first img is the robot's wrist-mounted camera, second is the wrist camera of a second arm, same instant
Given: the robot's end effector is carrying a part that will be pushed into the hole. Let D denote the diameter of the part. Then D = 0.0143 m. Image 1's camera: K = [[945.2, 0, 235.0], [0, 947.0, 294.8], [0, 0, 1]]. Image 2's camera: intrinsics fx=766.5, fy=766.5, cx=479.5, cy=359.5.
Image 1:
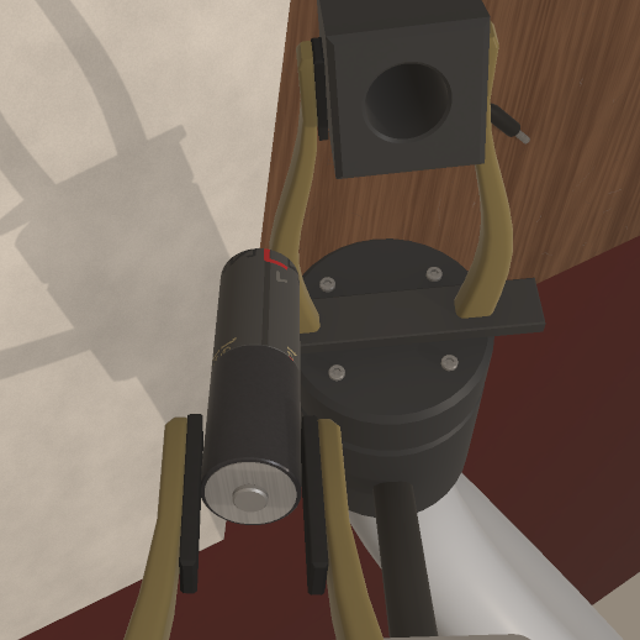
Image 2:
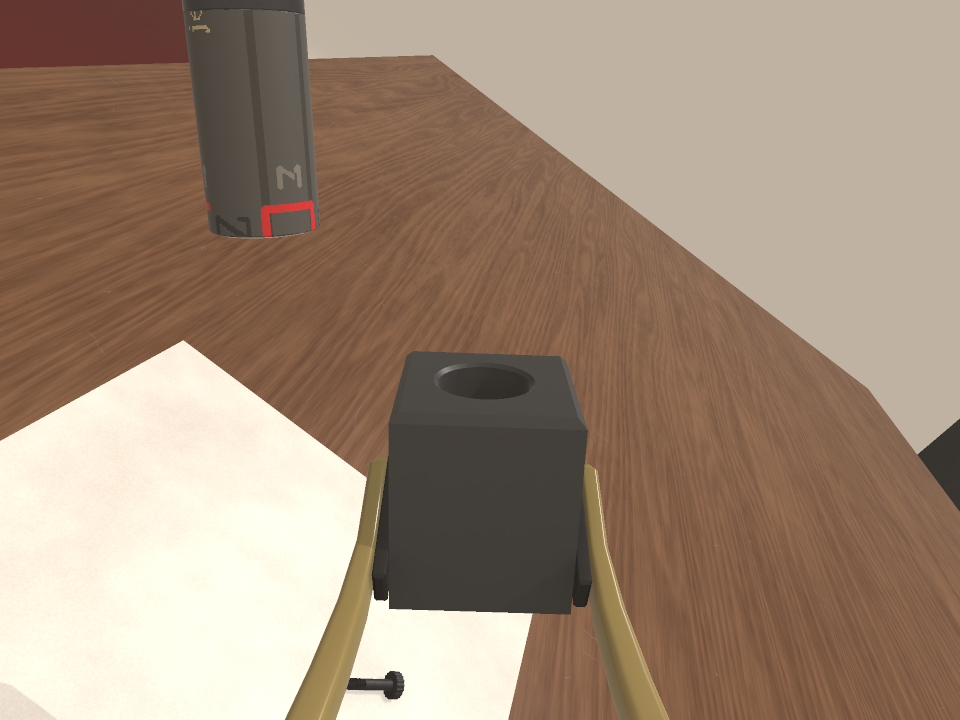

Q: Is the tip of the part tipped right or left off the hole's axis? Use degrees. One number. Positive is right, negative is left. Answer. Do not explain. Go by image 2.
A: 2
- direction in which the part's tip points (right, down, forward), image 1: [0.05, -0.61, 0.79]
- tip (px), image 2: [265, 229]
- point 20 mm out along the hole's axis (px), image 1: [422, 156]
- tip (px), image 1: [259, 279]

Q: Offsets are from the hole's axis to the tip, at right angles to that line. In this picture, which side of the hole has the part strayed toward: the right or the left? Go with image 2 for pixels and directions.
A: It has strayed toward the left.
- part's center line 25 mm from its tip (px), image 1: [255, 373]
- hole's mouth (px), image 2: [484, 379]
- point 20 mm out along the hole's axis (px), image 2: [489, 262]
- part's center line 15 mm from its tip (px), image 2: [254, 111]
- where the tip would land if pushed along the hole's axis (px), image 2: [276, 416]

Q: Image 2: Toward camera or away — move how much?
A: 14.1 mm away from the camera.
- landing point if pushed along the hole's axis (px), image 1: [258, 198]
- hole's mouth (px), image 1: [406, 103]
